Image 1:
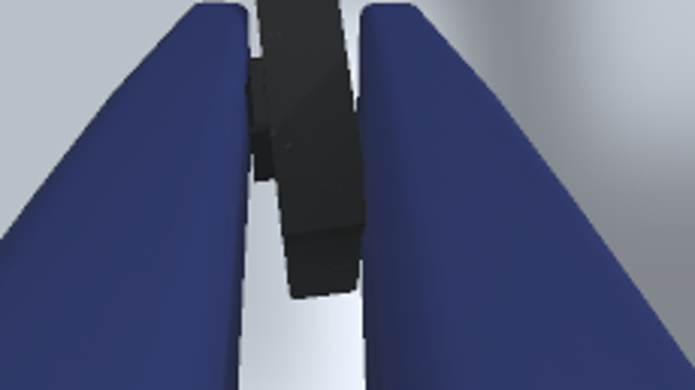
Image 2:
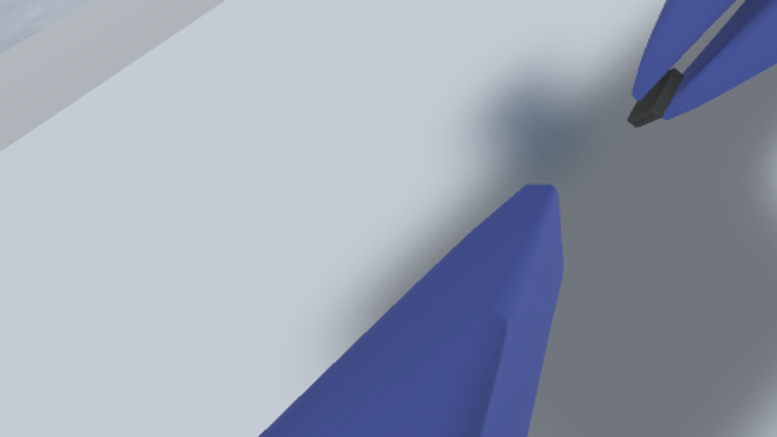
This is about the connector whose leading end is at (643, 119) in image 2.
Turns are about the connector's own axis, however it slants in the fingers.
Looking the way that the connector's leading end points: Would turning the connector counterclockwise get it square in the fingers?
no

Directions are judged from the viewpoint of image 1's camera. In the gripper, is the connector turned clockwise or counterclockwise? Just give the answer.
counterclockwise

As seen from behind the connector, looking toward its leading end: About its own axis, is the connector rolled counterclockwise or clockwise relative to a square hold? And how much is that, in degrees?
7.4° counterclockwise

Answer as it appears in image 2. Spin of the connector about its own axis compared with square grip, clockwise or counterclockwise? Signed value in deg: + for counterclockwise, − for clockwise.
-7.4
